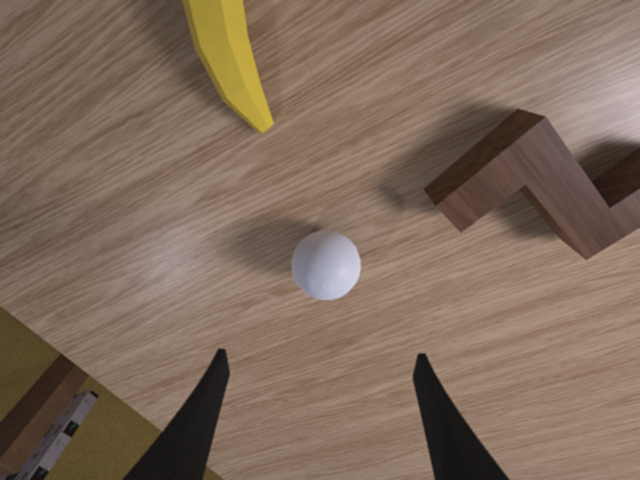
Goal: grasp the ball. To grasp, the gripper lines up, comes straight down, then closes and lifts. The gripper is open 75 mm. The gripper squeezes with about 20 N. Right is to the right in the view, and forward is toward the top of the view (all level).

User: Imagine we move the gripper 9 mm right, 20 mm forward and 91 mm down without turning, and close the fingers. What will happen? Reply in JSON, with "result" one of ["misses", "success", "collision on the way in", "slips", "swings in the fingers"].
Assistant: {"result": "misses"}
